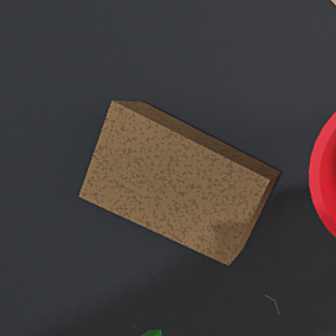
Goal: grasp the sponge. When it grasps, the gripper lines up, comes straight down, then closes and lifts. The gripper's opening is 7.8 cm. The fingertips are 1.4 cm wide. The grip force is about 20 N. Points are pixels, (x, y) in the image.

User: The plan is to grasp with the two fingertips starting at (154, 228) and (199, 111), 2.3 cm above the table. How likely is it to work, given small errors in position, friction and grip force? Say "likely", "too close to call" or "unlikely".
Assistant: too close to call
